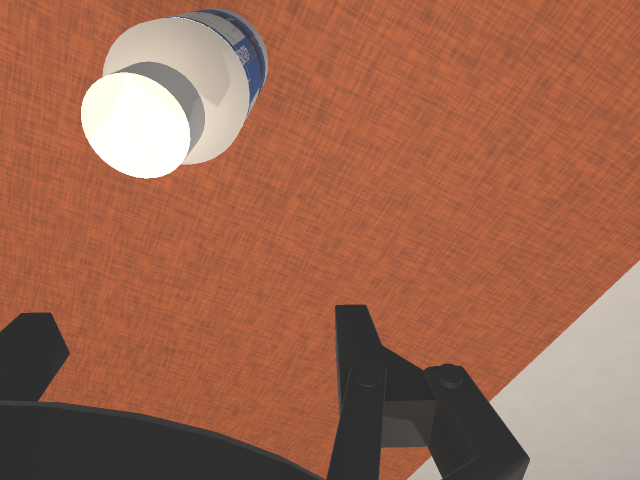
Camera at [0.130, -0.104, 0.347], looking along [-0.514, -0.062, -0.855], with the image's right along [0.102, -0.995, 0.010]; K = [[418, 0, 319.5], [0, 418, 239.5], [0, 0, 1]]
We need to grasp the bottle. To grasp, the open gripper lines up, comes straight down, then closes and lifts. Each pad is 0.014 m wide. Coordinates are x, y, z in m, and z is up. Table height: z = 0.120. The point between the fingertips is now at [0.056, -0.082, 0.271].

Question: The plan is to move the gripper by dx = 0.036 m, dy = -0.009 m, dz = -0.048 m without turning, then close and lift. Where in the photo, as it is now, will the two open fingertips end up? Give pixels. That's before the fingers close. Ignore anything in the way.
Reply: [148, 134] and [372, 128]

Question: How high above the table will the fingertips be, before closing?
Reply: 0.103 m

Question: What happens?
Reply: A finger hits the bottle on the way in.

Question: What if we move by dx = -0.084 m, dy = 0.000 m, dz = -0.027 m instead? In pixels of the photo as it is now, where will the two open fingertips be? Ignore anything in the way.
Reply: [140, 440] and [307, 436]

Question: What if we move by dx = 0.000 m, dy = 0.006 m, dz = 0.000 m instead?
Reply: [35, 332] and [310, 325]

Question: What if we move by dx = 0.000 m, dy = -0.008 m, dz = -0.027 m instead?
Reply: [135, 271] and [357, 265]

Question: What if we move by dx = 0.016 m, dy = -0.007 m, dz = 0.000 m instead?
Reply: [79, 283] and [376, 276]

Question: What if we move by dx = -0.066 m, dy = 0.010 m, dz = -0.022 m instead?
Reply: [103, 422] and [284, 418]

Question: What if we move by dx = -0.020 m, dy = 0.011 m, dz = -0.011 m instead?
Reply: [55, 355] and [286, 350]
